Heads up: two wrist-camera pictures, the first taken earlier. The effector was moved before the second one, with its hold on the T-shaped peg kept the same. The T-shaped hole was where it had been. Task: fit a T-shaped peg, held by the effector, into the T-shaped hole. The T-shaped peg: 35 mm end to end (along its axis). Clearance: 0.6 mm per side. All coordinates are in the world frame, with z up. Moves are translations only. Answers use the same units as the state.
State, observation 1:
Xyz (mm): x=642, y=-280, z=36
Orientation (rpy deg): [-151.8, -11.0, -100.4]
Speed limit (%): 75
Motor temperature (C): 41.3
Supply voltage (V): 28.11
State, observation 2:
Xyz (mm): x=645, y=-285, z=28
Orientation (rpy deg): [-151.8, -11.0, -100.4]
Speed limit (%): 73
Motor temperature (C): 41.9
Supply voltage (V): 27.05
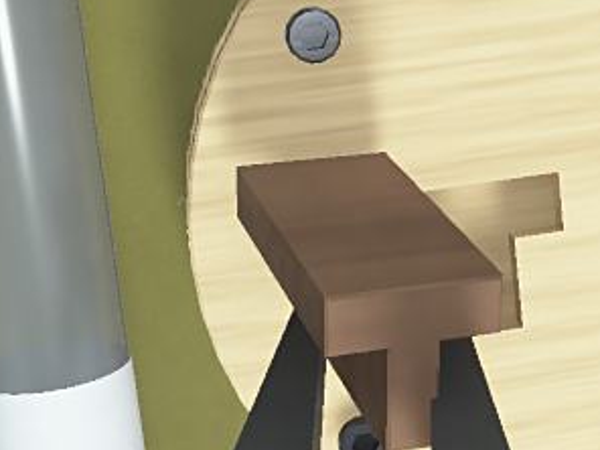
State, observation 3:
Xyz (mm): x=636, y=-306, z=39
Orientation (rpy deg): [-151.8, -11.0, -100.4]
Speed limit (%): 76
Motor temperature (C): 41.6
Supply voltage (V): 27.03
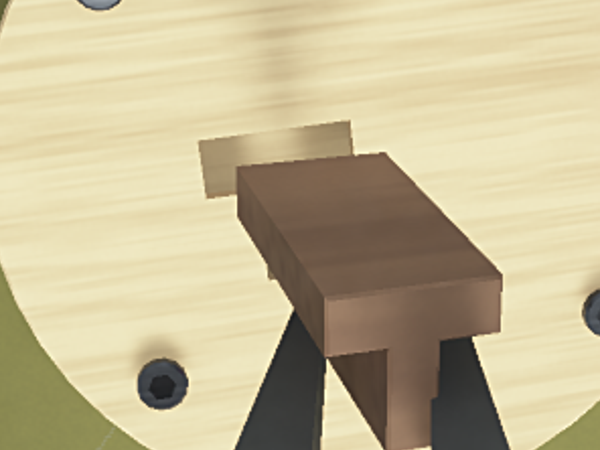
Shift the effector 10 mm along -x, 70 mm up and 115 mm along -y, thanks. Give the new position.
x=626, y=-421, z=109
